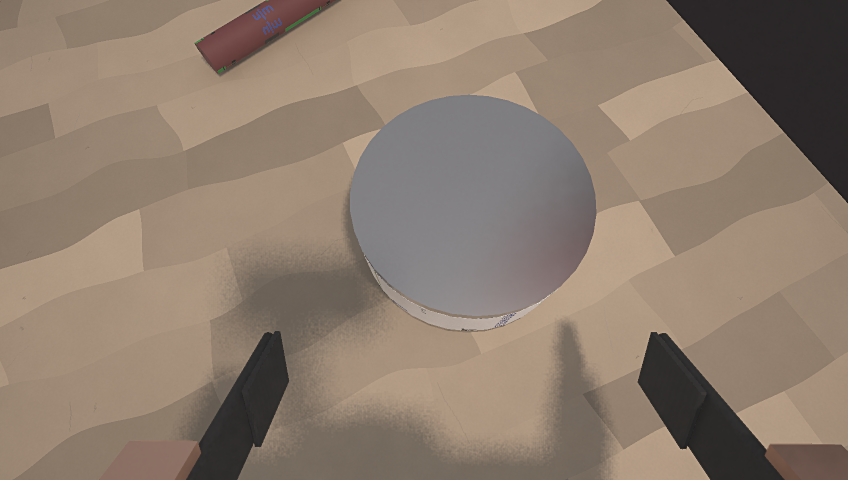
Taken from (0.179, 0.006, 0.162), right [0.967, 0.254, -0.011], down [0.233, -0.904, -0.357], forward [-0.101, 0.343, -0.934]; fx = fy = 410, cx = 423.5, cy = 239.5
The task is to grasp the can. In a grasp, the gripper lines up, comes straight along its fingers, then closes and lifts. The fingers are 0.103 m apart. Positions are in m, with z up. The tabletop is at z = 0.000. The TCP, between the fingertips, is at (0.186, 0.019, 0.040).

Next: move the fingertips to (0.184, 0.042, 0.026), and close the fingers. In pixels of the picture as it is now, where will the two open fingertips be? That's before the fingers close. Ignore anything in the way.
(319, 288) and (623, 288)

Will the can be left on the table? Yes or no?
Yes
